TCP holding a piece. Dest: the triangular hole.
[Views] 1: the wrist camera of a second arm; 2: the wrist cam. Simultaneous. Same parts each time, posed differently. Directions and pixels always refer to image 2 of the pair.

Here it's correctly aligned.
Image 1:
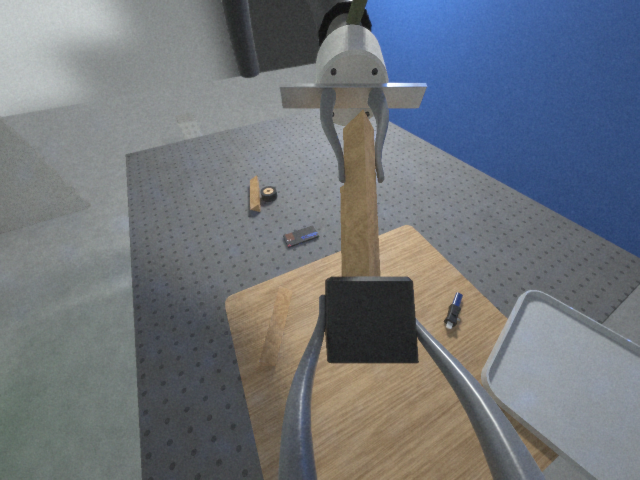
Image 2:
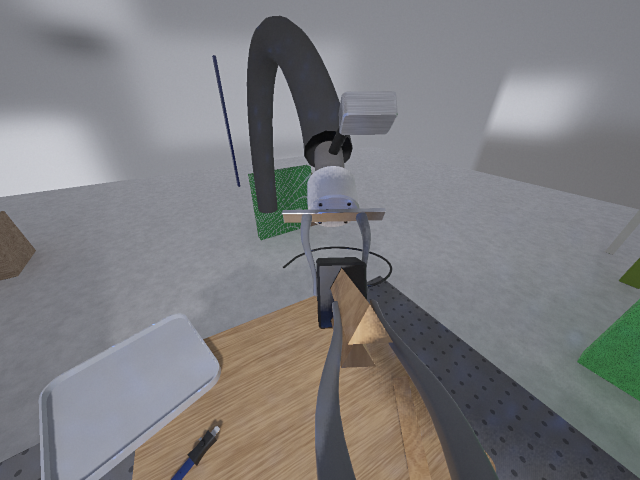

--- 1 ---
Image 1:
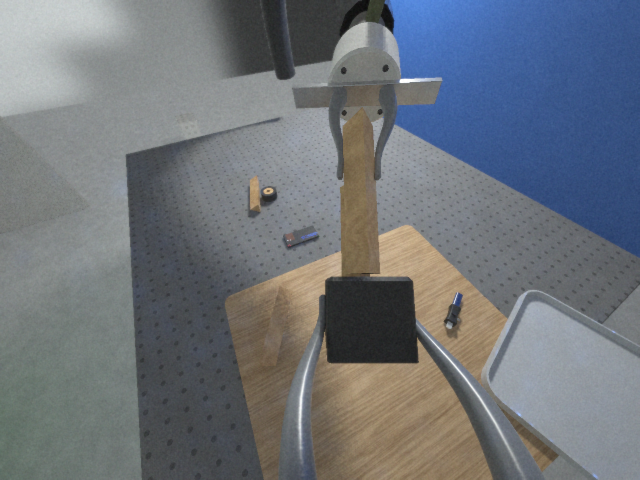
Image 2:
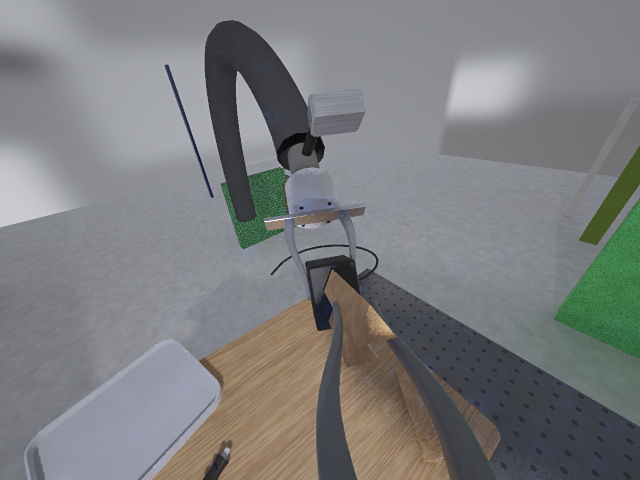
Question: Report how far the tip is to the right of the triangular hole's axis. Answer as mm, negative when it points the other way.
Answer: 0.0

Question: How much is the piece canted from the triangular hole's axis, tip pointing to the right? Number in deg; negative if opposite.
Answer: 0

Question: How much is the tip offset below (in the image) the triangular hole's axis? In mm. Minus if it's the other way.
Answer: +0.3
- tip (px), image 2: [334, 282]

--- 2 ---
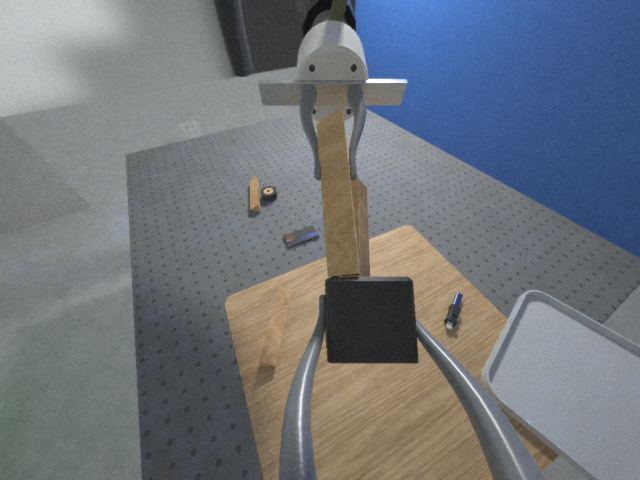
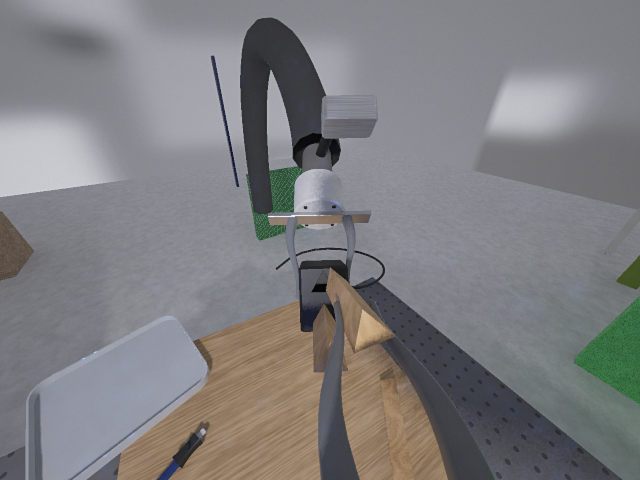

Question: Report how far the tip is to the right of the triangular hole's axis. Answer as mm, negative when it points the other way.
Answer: +10.5

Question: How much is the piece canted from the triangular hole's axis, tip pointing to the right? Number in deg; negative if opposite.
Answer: -4

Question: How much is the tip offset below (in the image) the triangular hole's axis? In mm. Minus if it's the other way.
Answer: -5.0
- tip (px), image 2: [334, 279]

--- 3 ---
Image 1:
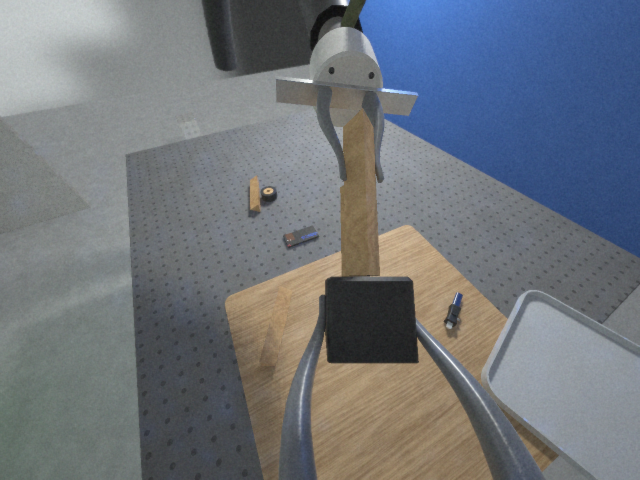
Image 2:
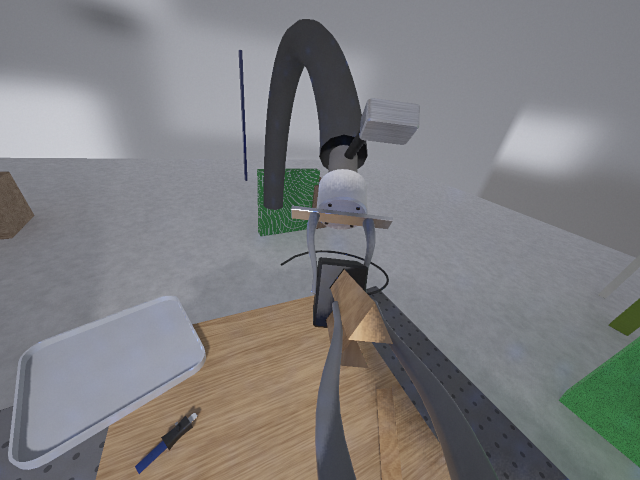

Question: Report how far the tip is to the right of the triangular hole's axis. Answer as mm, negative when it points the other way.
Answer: +0.2

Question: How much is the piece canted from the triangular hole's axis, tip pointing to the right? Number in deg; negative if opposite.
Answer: 0

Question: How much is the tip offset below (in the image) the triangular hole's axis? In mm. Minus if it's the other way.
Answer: +0.1
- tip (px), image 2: [342, 282]

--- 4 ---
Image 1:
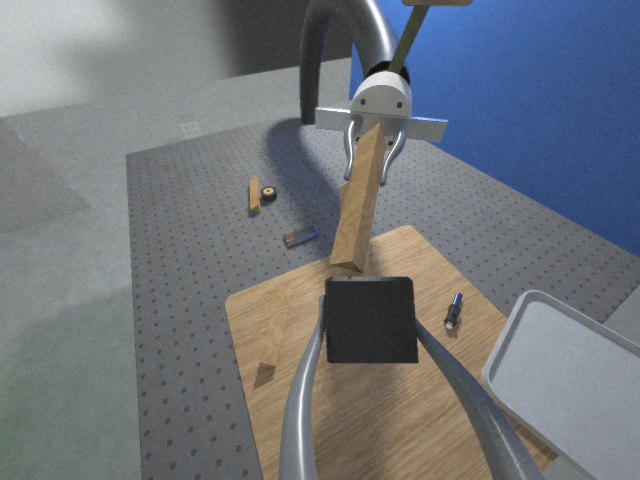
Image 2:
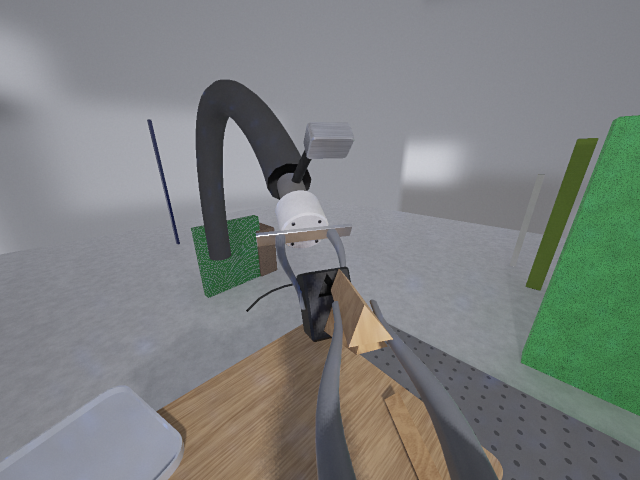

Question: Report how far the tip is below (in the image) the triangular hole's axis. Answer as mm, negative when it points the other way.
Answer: -6.1

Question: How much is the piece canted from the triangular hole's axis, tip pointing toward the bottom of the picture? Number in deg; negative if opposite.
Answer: -13

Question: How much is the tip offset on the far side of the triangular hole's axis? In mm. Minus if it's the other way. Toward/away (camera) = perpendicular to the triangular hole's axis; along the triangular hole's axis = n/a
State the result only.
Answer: +10.2
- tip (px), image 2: [341, 281]

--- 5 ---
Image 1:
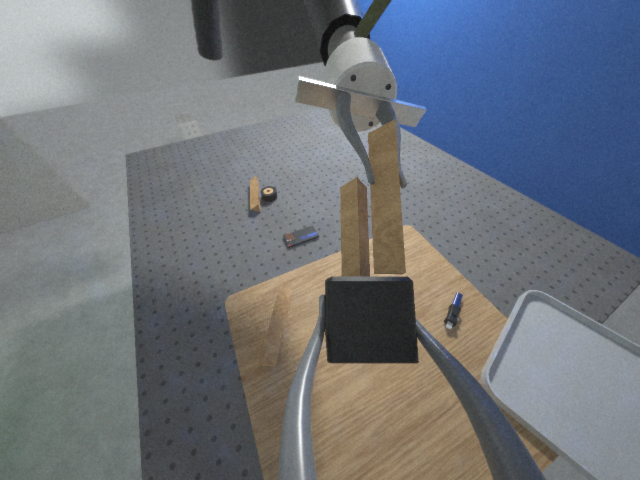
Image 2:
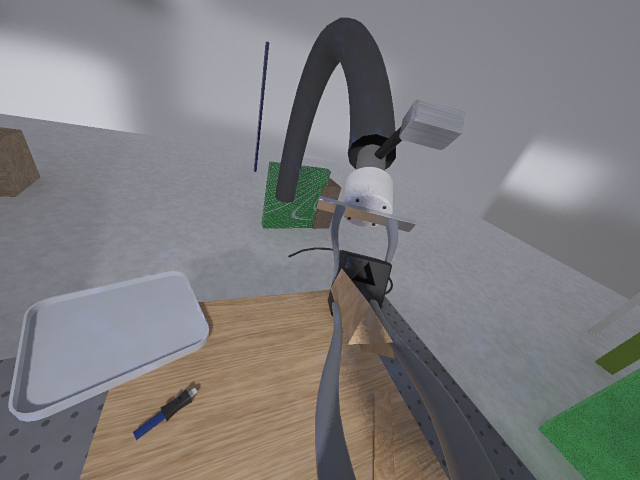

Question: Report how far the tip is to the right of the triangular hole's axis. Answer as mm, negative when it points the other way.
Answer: -23.1

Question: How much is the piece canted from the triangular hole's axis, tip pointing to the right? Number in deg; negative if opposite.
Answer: 0

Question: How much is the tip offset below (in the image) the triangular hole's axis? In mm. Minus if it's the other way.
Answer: +4.7
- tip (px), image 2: [342, 281]
